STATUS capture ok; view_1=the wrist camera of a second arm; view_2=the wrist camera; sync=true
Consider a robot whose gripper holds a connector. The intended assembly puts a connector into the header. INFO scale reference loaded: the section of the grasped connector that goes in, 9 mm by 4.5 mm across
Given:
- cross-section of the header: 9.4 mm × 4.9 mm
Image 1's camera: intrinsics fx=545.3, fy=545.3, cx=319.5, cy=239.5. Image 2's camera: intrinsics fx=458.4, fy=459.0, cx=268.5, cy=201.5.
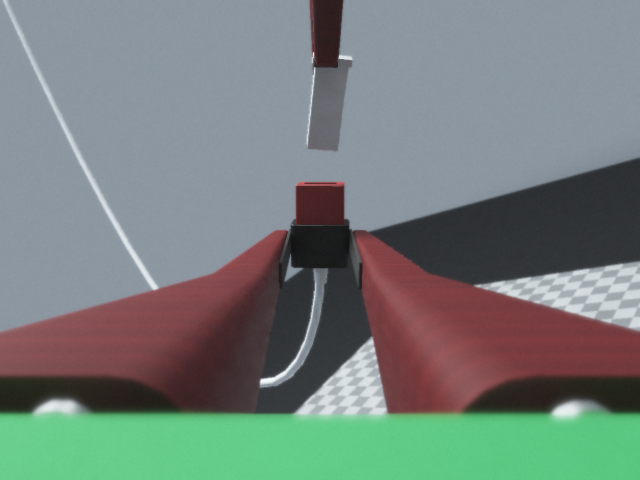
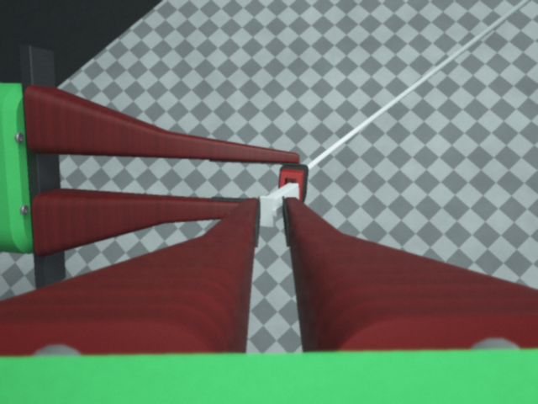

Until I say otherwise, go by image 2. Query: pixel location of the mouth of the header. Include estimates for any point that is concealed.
(289, 189)

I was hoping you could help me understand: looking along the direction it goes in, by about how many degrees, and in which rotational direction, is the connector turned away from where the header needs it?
5.2° counterclockwise

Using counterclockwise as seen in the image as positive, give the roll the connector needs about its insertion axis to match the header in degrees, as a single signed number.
-5.2

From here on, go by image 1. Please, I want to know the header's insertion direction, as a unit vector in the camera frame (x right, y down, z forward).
[0.00, 0.98, 0.19]

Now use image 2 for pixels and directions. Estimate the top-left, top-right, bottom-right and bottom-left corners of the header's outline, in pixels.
(285, 177), (296, 178), (294, 200), (283, 199)

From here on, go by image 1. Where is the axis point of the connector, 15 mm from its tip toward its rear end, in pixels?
(328, 96)

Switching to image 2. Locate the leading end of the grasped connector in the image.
(293, 194)

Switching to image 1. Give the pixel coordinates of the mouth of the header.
(320, 183)

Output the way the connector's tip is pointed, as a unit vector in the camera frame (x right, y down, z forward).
[-0.11, 0.88, 0.47]

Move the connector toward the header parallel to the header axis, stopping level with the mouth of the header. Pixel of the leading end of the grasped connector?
(321, 182)

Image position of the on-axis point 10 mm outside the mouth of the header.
(320, 148)

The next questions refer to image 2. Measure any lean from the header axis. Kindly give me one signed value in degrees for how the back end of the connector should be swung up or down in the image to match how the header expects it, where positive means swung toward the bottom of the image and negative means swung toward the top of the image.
-5.8°

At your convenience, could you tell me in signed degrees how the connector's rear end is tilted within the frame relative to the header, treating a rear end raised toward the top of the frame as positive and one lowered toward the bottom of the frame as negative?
-5.8°

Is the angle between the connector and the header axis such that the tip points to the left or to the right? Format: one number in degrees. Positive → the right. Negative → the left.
17.2

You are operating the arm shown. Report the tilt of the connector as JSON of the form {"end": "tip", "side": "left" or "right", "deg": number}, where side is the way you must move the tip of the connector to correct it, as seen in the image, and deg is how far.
{"end": "tip", "side": "left", "deg": 17.2}

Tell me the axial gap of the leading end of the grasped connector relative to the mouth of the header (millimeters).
10.0

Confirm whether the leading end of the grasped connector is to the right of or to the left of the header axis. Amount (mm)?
2.4 mm right

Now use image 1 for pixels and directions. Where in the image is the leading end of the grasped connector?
(322, 148)

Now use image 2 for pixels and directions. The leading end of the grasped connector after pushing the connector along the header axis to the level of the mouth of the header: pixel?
(295, 190)

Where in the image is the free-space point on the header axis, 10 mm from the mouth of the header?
(287, 192)

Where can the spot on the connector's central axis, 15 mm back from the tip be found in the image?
(278, 204)
